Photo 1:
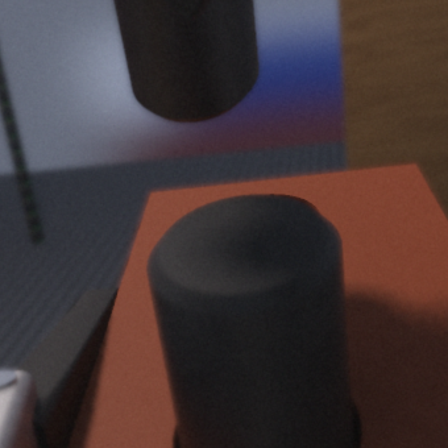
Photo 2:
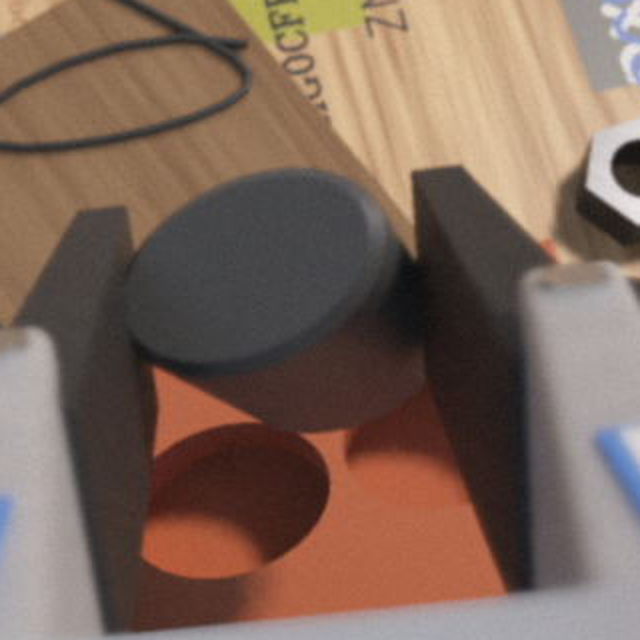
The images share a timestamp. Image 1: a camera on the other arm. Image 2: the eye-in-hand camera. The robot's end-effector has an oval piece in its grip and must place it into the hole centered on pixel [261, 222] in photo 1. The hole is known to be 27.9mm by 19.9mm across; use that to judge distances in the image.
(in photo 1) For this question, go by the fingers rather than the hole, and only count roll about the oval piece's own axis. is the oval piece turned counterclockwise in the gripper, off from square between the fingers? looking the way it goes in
yes
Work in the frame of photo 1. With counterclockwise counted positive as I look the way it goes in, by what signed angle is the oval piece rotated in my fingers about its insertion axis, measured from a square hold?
12°
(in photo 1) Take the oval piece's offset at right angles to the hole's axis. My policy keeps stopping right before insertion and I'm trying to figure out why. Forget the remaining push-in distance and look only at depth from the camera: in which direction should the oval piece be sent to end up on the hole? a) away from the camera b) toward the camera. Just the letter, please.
a
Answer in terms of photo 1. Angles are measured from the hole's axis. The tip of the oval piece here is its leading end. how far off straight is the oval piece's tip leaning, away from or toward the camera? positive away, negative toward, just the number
+14°
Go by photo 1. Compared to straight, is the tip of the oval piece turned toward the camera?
No
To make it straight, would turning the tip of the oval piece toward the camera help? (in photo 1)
Yes
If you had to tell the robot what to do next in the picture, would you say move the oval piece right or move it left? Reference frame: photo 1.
I'd say move it right.
